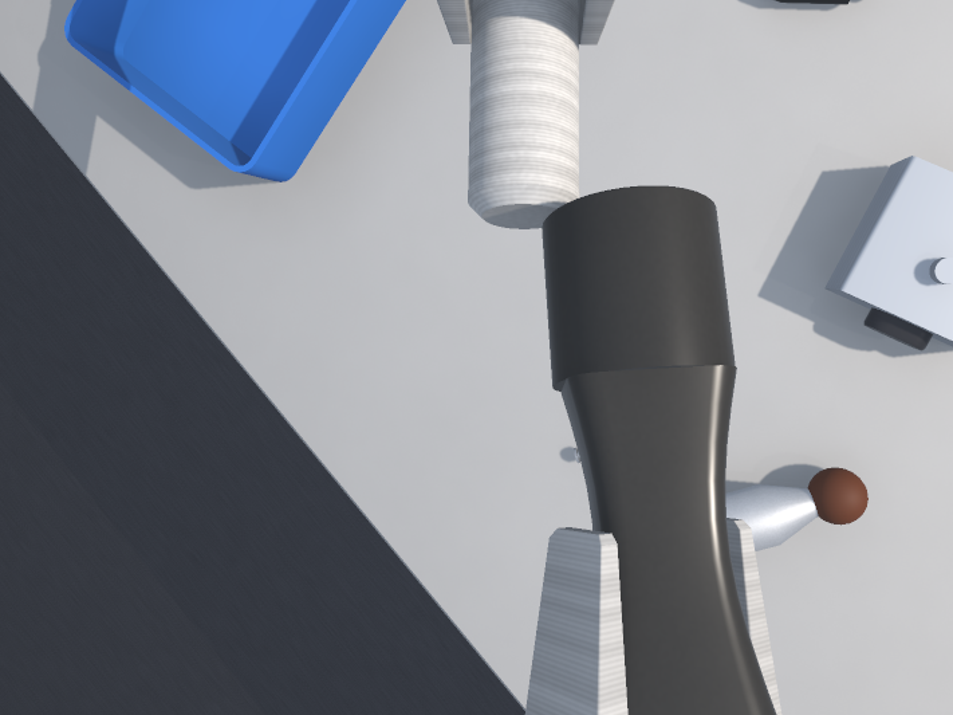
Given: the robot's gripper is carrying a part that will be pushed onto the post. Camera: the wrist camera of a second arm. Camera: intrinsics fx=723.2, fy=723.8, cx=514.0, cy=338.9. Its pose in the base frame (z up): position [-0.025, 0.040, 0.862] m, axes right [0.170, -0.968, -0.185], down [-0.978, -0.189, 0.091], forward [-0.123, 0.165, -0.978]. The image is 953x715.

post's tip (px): (523, 217)
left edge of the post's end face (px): (482, 217)
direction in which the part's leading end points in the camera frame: [-0.06, -0.98, 0.21]
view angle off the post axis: 73°
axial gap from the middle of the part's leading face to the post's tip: 1 mm
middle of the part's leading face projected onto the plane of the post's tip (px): (627, 211)
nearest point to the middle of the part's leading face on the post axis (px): (523, 226)
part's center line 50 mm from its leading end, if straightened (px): (632, 607)
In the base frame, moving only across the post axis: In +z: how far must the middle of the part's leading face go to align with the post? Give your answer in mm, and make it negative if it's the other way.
0
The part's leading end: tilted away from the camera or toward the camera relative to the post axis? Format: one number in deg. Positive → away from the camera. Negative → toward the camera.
4
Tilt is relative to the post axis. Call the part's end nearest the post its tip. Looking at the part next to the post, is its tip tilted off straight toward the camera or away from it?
Its tip is tilted off away from the camera.
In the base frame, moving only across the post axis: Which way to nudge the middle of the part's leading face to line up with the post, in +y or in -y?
+y
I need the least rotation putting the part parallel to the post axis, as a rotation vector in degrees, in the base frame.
[0, -4, -4]
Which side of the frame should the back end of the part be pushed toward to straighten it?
Left
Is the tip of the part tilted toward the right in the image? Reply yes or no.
no
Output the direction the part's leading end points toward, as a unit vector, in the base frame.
[0.92, 0.27, -0.28]
